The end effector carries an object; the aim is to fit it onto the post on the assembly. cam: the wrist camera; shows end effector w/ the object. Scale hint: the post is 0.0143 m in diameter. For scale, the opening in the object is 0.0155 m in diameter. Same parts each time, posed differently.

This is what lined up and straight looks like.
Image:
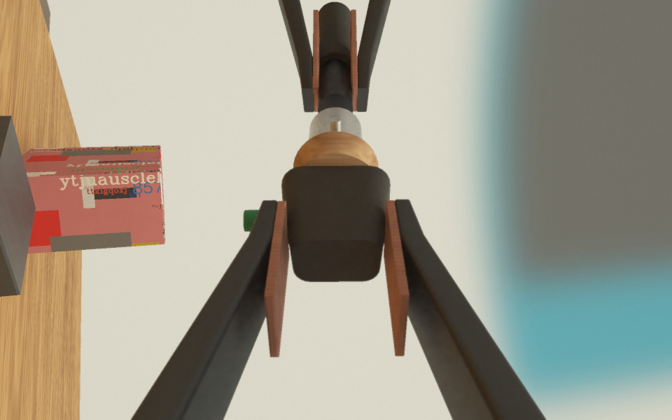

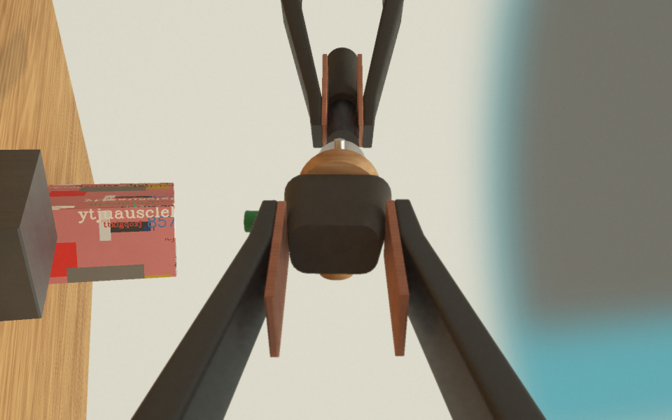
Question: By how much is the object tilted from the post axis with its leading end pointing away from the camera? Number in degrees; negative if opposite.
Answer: 8

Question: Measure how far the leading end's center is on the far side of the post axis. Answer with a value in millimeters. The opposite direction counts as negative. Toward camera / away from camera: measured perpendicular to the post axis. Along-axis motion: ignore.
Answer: -4.1

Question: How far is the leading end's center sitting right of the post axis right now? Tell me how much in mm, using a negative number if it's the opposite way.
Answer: -0.6
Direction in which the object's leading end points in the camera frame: [0.03, -0.36, 0.93]
